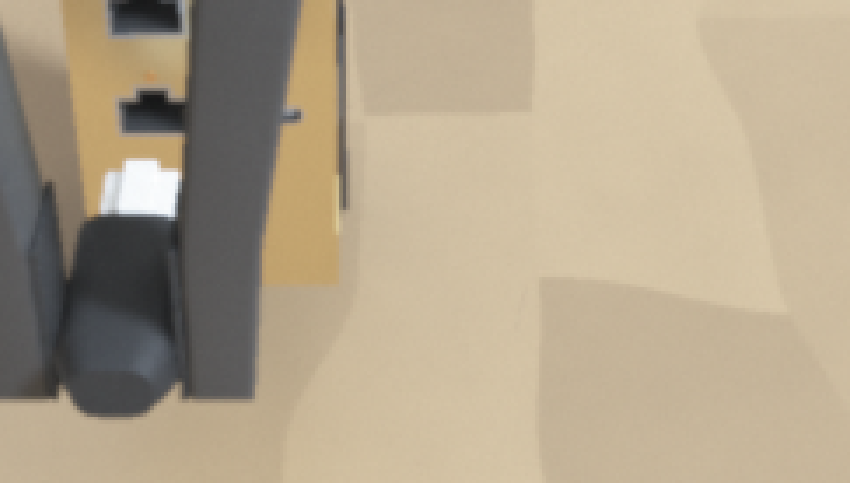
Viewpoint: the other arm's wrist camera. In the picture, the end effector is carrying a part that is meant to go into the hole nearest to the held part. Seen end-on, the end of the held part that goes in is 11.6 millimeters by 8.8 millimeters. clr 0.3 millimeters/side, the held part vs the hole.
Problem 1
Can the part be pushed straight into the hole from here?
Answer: Yes. It's lined up and straight, so push it straight in.
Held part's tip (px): (144, 186)
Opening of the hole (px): (154, 116)
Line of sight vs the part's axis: 38.6 deg
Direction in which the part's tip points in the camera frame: [0.04, -0.57, 0.82]
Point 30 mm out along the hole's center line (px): (138, 224)
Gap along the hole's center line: 19.8 mm
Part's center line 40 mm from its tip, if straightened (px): (119, 354)
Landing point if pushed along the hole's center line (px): (154, 117)
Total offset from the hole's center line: 0.2 mm
